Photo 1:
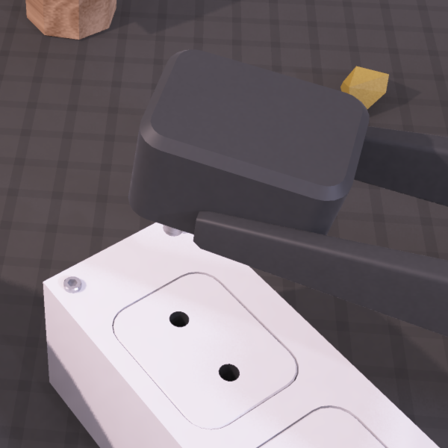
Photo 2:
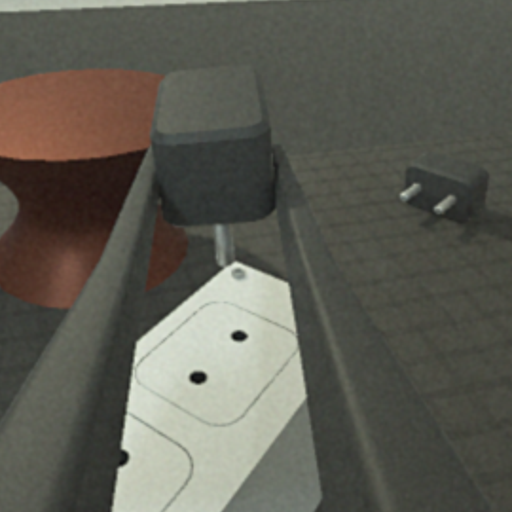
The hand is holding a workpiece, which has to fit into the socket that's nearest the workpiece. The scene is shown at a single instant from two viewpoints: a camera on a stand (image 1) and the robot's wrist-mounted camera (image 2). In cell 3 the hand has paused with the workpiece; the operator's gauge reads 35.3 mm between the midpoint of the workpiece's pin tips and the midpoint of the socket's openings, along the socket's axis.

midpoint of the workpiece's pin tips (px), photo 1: [215, 243]
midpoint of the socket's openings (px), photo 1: [203, 345]
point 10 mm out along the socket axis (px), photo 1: [208, 320]
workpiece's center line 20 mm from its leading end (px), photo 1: [234, 185]
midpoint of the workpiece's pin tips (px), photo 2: [225, 237]
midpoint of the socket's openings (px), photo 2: [219, 355]
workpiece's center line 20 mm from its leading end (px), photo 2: [217, 170]
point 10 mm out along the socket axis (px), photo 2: [219, 324]
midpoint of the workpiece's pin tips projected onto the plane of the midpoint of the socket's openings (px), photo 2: [224, 351]
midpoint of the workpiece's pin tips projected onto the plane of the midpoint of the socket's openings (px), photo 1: [198, 339]
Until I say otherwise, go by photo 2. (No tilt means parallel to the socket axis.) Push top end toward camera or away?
away
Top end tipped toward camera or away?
toward
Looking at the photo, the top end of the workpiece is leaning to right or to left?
left
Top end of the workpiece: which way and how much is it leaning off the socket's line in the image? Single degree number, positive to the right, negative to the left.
-6°
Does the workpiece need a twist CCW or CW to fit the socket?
It needs a 36° twist CW.
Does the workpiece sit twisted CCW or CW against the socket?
It sits twisted 36° CCW.
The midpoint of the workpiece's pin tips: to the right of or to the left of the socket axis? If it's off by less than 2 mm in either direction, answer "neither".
neither
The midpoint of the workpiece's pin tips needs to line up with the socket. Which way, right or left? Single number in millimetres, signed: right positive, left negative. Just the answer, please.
-1.3
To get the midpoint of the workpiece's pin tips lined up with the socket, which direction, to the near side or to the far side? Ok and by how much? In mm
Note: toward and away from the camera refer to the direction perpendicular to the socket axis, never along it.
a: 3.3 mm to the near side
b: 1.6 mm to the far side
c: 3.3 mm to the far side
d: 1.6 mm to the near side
d
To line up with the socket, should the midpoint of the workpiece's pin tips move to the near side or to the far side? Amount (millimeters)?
1.6 mm to the near side
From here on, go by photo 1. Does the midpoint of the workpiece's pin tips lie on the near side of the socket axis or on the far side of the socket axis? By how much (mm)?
1.5 mm to the far side
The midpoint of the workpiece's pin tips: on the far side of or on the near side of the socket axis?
far side
